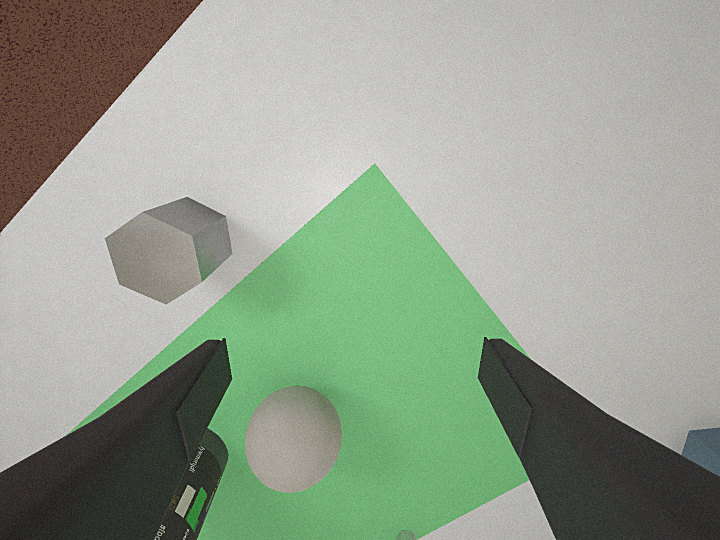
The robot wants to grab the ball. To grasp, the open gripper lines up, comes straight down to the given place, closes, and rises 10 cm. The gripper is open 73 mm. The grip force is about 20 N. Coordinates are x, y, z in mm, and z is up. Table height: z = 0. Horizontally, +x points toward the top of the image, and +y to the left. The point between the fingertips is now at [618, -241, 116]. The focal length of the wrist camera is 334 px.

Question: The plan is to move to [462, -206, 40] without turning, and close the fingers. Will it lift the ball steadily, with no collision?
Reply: No.

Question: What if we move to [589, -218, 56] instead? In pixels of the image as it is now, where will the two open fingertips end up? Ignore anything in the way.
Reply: [232, 333] and [382, 332]

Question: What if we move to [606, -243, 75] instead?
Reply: [273, 320] and [447, 320]
